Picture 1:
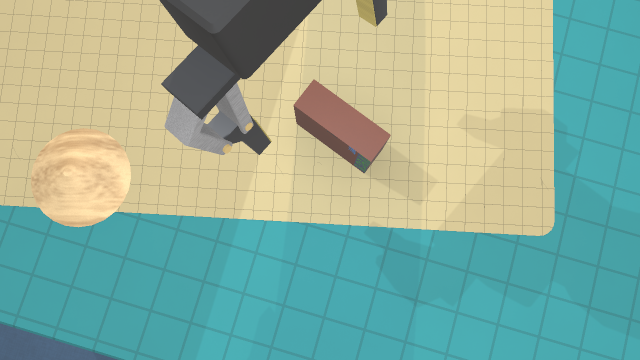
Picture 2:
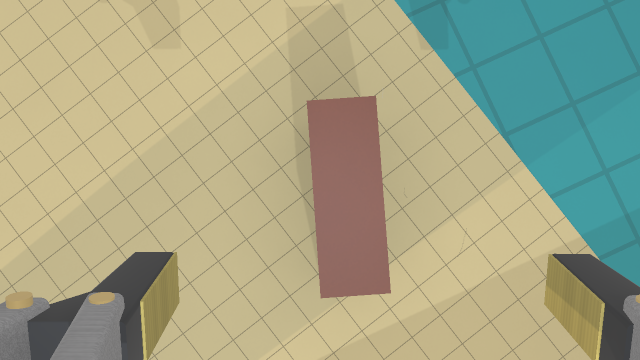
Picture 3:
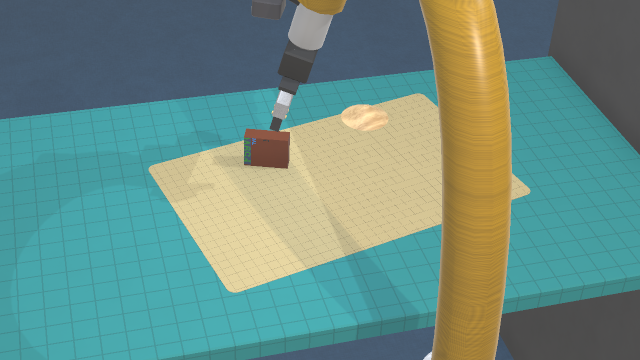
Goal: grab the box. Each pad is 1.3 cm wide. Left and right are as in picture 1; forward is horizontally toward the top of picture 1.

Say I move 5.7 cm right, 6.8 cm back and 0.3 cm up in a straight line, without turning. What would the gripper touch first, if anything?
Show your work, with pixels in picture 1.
Path of the gripper's tip: (316, 77) to (422, 196)
Height above the table: 9.4 cm to 9.7 cm
Nothing is in the way.
Answer: Nothing
